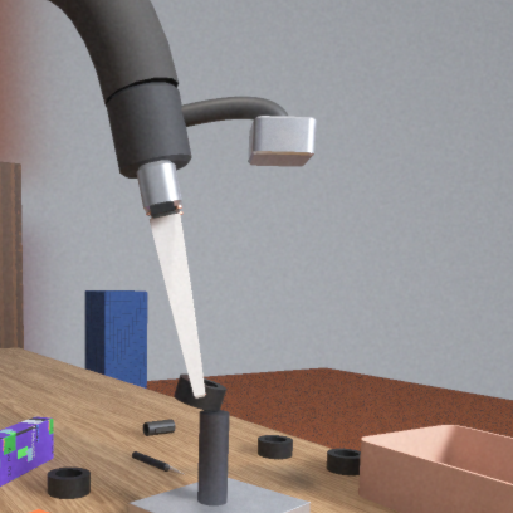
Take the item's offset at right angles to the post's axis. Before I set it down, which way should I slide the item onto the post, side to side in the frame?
Right

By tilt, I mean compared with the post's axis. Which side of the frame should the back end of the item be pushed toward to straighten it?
Left

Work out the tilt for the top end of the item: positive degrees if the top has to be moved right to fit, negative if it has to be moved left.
-15°
